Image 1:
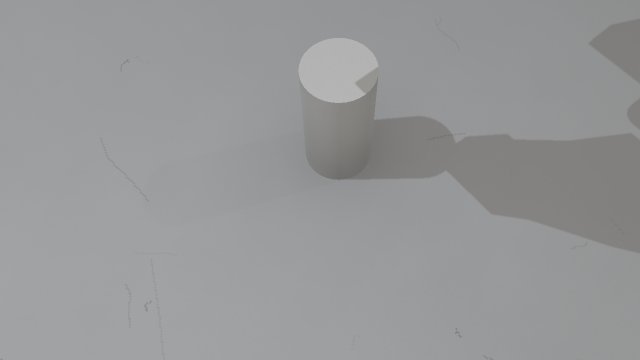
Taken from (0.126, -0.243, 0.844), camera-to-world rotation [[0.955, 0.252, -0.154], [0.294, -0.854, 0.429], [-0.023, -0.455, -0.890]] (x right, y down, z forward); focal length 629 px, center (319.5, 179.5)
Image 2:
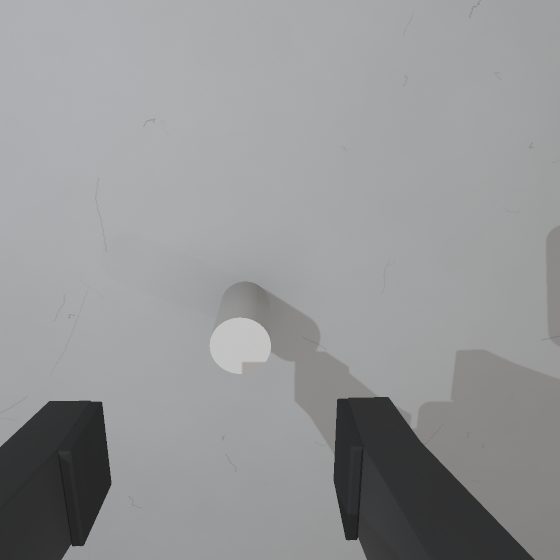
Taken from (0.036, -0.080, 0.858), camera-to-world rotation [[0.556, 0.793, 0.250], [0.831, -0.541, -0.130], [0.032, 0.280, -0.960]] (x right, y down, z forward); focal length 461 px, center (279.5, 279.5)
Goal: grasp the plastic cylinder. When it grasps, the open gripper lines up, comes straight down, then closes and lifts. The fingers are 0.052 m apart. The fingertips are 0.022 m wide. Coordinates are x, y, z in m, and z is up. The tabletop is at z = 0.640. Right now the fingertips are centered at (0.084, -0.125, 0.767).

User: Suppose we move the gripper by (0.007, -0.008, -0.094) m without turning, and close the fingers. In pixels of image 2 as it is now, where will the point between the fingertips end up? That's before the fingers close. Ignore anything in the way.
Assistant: (235, 328)

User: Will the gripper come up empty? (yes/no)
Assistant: no
